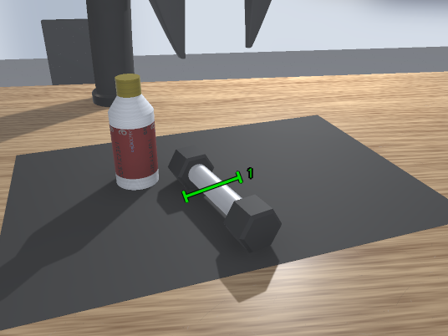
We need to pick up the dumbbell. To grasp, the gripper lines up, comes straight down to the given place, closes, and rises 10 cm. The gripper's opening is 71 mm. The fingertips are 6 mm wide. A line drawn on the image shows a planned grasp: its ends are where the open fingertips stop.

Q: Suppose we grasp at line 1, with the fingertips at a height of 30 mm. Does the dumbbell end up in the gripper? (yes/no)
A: no
